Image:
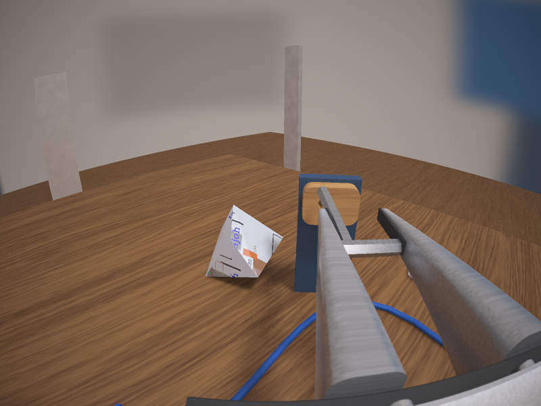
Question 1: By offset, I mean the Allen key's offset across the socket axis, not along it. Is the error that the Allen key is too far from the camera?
No
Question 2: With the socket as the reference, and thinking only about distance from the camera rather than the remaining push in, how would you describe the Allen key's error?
Closer to the camera than the target
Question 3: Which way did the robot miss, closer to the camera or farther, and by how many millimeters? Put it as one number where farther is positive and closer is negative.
-11.0 mm
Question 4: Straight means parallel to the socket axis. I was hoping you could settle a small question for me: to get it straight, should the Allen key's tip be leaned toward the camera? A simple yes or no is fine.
No
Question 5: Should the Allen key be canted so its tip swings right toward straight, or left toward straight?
Right
